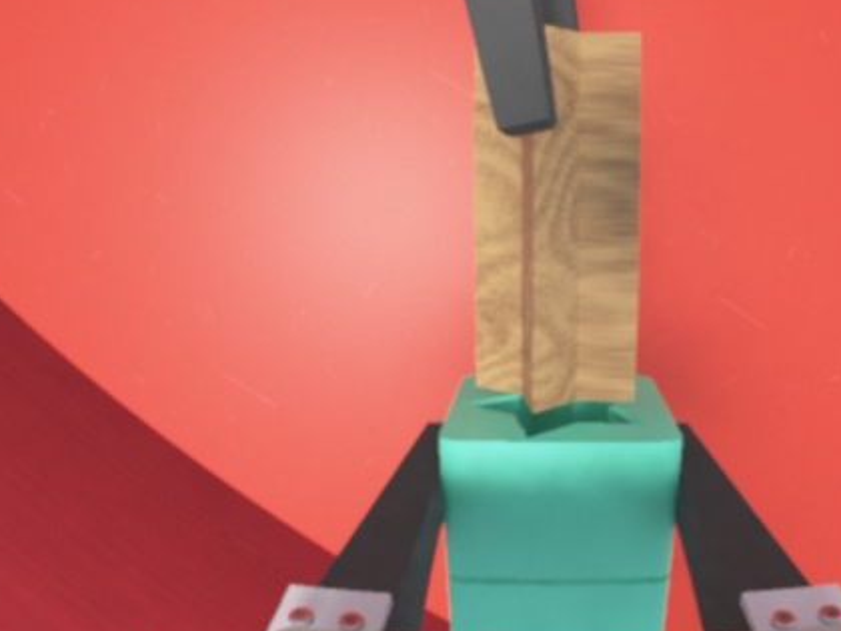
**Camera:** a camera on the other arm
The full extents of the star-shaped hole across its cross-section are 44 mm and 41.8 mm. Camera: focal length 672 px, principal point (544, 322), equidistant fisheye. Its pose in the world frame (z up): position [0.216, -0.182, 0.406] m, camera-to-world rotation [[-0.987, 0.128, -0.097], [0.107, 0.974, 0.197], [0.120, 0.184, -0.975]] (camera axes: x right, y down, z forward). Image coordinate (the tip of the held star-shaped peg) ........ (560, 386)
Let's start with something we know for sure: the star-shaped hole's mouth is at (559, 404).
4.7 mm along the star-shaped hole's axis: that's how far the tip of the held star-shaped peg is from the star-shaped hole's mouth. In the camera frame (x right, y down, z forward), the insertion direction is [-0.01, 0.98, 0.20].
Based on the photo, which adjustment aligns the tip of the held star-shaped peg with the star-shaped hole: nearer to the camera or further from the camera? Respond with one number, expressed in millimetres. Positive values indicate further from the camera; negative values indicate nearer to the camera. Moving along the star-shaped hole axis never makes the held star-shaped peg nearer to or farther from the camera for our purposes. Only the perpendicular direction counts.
0.0
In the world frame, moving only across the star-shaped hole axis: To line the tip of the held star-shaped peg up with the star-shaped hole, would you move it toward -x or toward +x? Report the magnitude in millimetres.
0.3 mm +x
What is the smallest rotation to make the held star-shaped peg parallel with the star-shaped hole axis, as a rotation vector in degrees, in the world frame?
[0, 0, 0]
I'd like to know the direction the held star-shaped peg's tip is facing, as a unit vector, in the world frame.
[0.11, 0.99, -0.02]
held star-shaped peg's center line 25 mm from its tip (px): (561, 288)
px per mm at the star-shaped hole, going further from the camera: 1.3
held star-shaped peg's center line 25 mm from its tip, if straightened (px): (561, 288)
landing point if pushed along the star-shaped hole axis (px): (560, 404)
